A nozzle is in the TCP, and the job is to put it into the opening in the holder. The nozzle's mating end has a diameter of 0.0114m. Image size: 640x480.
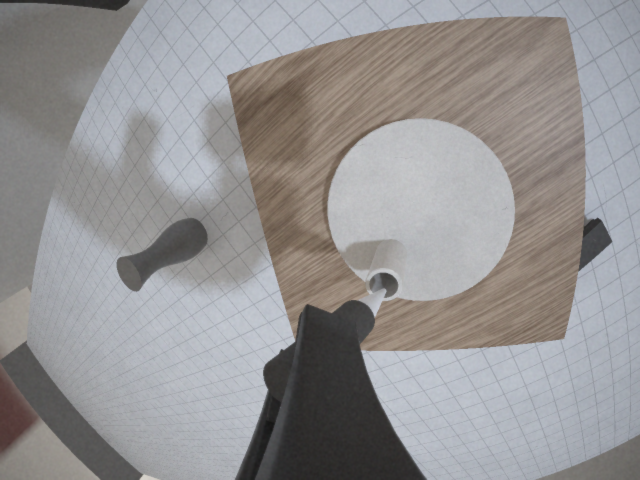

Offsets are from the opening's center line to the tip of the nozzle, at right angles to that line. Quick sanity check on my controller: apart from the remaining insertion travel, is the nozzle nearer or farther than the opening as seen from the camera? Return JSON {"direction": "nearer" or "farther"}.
{"direction": "farther"}

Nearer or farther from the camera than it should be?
farther

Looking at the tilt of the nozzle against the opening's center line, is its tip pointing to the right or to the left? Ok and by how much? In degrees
13° right

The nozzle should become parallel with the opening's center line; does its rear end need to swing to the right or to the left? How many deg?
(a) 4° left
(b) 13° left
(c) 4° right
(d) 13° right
d

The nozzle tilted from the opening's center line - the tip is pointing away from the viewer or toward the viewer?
away

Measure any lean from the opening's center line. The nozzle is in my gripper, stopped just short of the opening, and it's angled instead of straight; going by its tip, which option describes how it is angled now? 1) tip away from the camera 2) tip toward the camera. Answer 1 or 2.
1
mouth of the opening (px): [383, 285]
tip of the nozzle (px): [383, 290]
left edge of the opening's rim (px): [369, 281]
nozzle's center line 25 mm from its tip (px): [363, 311]
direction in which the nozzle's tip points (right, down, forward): [0.49, -0.16, 0.86]
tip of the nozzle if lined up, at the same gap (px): [383, 287]
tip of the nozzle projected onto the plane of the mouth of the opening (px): [384, 289]
